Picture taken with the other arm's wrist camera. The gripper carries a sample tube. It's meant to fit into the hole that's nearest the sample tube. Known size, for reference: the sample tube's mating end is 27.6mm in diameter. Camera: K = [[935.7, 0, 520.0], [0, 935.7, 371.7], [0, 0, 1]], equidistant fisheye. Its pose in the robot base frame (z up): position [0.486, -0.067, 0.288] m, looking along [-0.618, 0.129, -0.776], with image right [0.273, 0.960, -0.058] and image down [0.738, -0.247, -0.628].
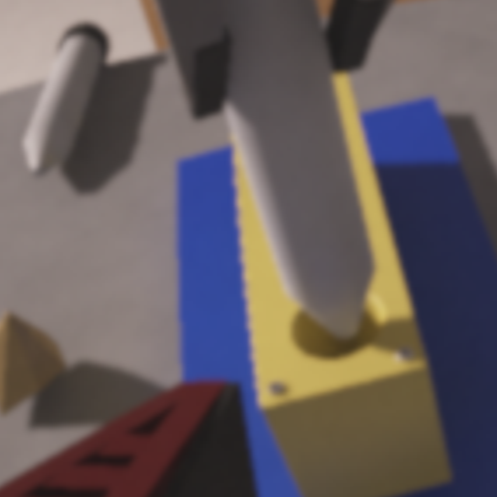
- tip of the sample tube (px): (346, 329)
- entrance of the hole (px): (337, 322)
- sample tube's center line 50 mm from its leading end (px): (310, 207)
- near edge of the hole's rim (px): (346, 355)
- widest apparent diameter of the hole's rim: 90 px
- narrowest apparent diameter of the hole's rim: 65 px
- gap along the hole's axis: 0.4 mm
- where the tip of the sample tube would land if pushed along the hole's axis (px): (346, 330)

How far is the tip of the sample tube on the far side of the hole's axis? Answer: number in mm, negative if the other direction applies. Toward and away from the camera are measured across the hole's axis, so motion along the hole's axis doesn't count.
-4.4

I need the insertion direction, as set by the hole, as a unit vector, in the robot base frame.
[0.00, 0.00, -1.00]

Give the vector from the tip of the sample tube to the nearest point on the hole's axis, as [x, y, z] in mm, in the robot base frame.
[-4.2, -2.3, 0.0]

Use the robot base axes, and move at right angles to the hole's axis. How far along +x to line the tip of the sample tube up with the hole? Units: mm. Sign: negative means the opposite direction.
-4.2
